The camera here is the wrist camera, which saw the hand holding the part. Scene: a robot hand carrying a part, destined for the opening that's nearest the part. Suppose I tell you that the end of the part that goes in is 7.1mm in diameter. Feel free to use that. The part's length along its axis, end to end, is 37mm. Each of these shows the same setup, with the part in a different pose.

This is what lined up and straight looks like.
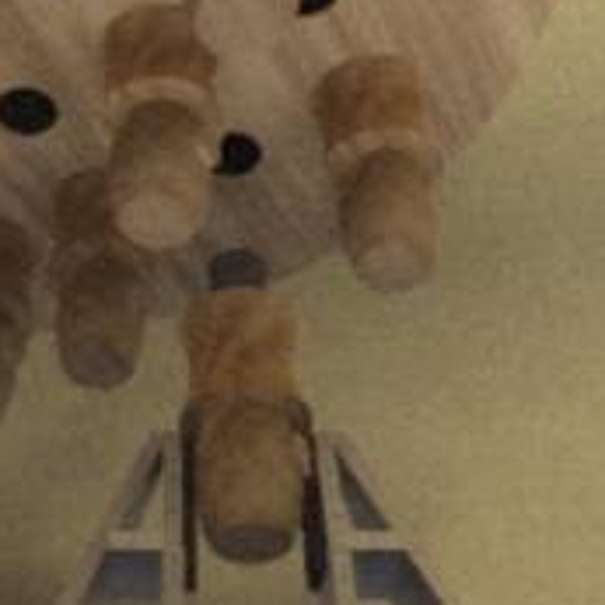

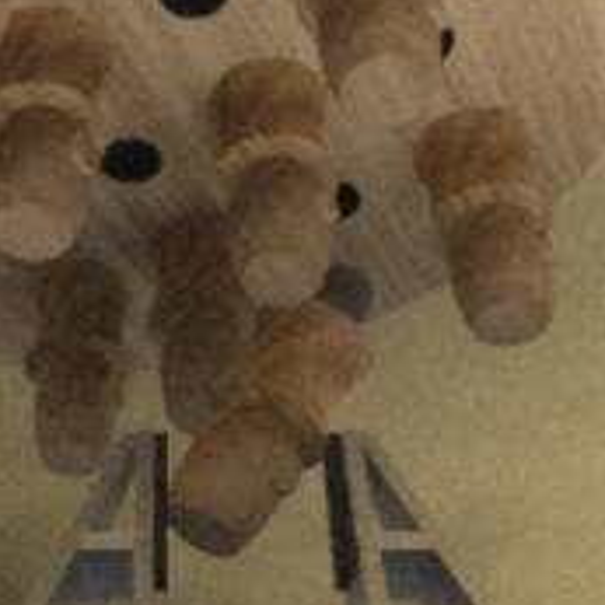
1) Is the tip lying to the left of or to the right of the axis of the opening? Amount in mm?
0.7 mm right

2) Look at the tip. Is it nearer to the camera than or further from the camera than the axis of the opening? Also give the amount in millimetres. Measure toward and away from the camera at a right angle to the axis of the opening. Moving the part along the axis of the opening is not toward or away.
4.9 mm nearer
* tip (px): (346, 285)

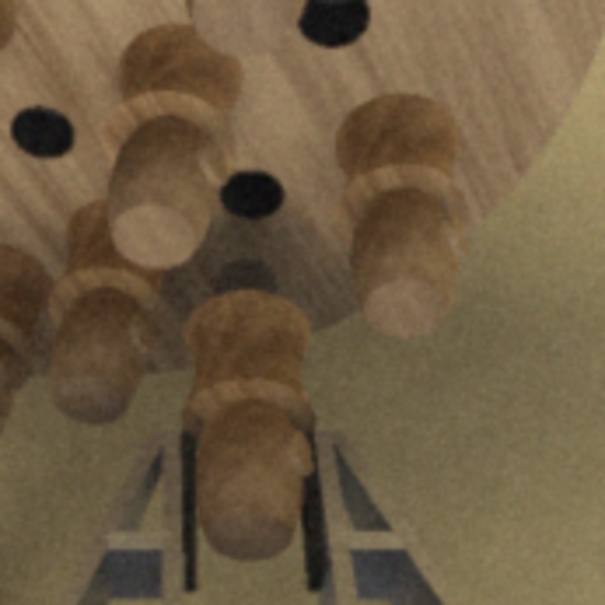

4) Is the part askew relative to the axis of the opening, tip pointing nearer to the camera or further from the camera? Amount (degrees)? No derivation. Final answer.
0.7° nearer

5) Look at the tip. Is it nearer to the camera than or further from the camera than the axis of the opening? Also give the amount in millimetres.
4.3 mm further
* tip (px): (246, 278)

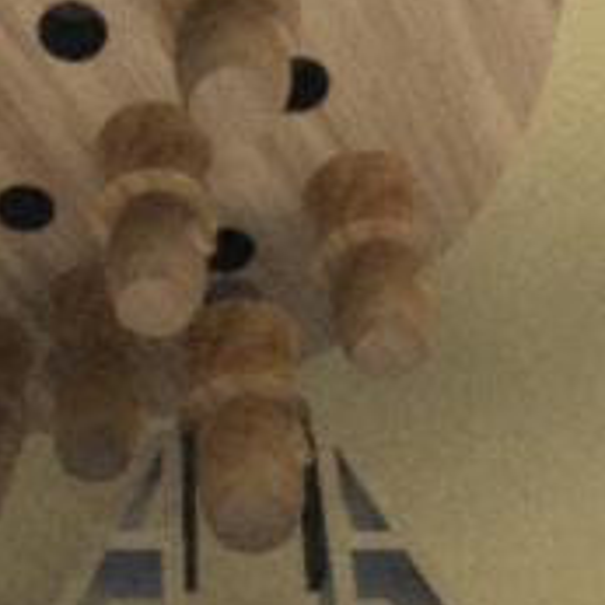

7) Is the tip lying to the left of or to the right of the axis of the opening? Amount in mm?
0.3 mm right

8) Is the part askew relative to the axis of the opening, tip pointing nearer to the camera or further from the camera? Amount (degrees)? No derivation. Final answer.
7.0° further

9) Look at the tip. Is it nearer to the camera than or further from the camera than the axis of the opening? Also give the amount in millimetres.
3.1 mm nearer
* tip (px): (231, 300)

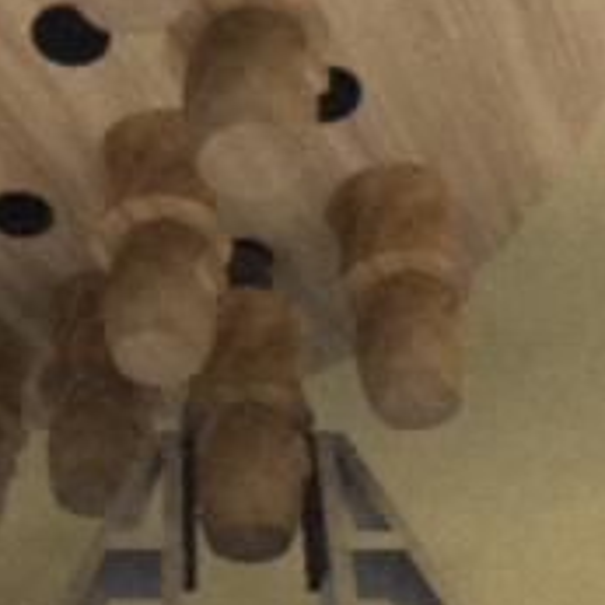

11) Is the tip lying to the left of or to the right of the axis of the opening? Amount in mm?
0.1 mm right

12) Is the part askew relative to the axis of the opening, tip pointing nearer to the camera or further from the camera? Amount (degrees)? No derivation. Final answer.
0.2° further
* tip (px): (241, 268)

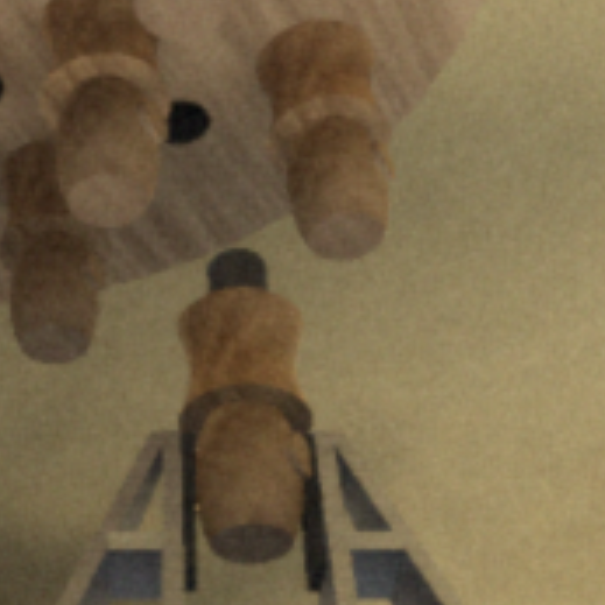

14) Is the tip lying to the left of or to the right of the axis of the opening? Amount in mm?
5.4 mm right

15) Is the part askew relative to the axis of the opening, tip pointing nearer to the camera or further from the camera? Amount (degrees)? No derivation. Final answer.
3.3° further

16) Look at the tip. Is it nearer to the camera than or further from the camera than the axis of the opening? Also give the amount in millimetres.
2.3 mm further
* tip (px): (236, 267)

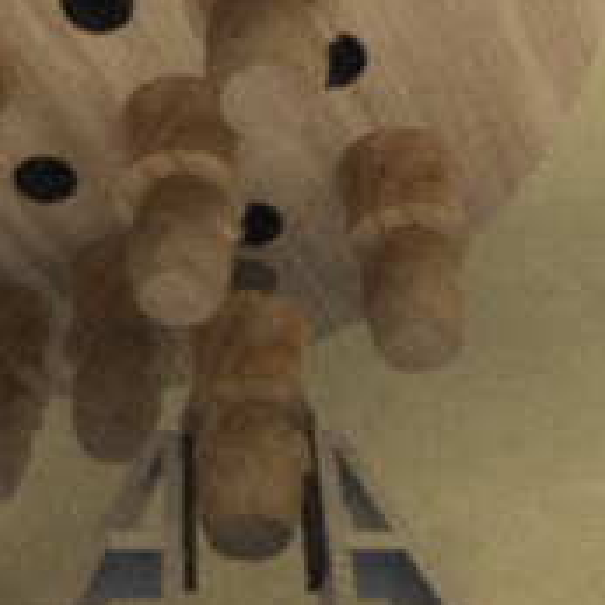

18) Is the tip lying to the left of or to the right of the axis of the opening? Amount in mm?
1.0 mm left

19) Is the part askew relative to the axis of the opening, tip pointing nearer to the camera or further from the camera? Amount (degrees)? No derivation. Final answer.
2.8° further

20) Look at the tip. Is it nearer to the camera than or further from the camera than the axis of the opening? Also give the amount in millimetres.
1.9 mm nearer
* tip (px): (246, 278)

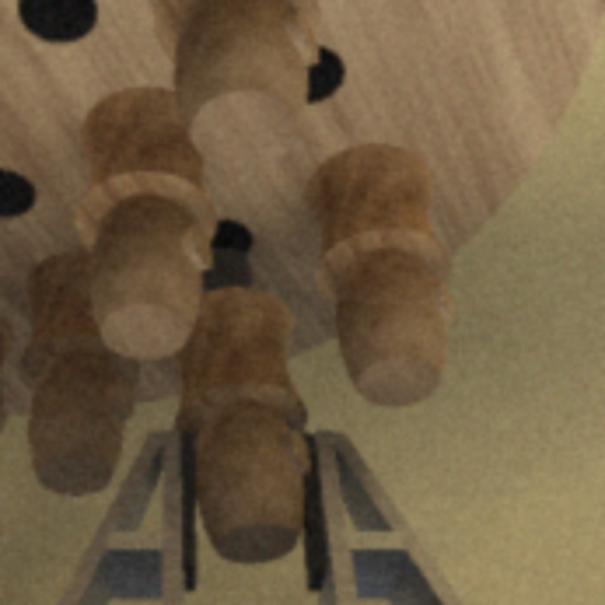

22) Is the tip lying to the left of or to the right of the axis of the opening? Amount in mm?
0.0 mm

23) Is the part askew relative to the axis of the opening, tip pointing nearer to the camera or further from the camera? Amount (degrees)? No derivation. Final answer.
1.0° nearer

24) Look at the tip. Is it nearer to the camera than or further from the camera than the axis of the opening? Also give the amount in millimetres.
0.4 mm further
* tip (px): (220, 267)
